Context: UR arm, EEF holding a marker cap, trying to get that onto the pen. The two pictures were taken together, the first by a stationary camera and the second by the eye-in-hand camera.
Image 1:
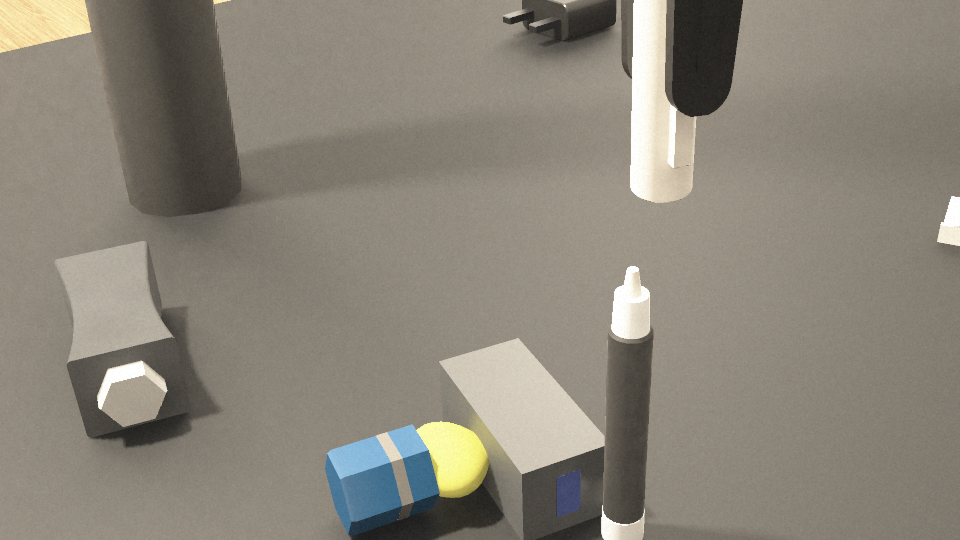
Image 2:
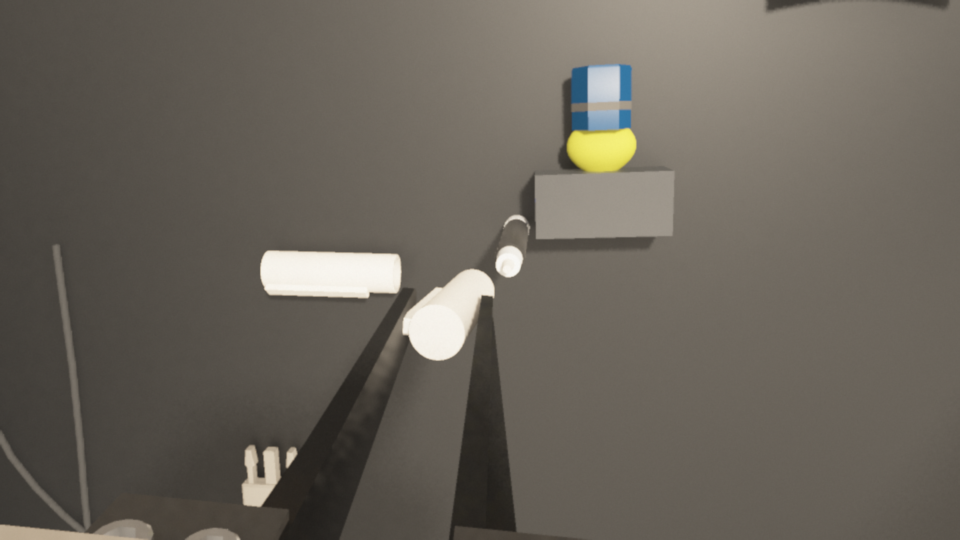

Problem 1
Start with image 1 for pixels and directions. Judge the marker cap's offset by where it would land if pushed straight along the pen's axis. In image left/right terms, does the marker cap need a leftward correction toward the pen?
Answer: Yes

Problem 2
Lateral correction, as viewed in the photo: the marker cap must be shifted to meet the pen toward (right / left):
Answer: Left

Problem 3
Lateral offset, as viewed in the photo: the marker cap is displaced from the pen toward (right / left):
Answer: Right

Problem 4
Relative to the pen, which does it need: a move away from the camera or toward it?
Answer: away

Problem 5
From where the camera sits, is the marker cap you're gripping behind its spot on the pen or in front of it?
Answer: In front

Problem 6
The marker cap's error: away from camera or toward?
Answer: Toward the camera.

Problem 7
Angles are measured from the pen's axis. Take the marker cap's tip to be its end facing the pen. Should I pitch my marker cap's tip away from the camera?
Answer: No.

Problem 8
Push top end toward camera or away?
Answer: away
